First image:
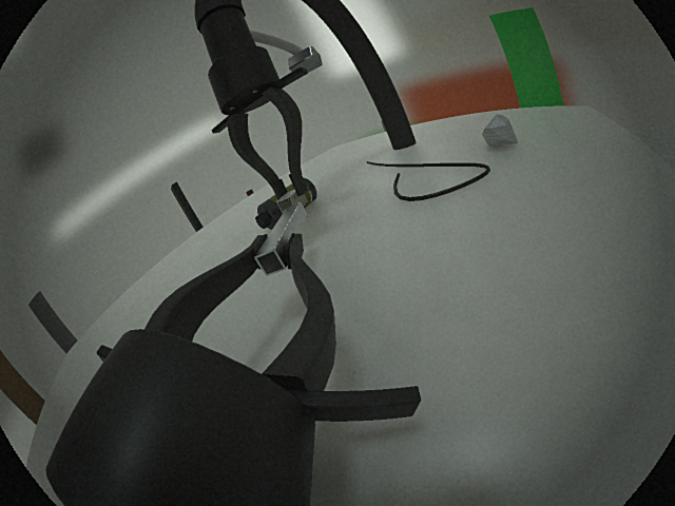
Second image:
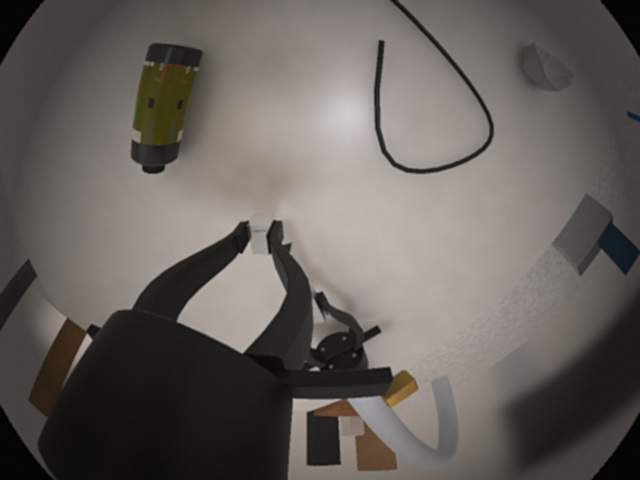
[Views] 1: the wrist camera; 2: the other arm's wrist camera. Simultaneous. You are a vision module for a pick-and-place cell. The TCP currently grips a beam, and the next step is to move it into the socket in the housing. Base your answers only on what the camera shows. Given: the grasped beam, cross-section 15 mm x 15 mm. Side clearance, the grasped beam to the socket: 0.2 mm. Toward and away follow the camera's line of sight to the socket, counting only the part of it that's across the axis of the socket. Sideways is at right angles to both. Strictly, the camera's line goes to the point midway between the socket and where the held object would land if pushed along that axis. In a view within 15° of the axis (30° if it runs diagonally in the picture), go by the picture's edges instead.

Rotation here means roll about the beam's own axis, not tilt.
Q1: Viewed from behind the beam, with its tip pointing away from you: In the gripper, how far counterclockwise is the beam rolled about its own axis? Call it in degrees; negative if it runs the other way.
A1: +21

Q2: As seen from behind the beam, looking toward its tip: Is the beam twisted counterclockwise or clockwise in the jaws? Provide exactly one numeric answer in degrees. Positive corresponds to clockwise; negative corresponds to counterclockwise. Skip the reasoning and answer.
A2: -21

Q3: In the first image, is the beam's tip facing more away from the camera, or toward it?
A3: Away

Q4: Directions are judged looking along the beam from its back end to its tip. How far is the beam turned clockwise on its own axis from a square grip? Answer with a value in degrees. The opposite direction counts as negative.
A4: -21

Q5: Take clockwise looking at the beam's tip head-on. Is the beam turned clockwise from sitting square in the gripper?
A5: Yes
